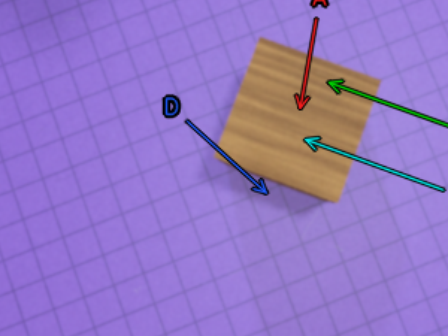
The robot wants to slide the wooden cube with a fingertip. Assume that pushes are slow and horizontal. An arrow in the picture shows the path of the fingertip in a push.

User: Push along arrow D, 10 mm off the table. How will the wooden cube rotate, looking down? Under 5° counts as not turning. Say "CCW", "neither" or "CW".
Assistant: CCW
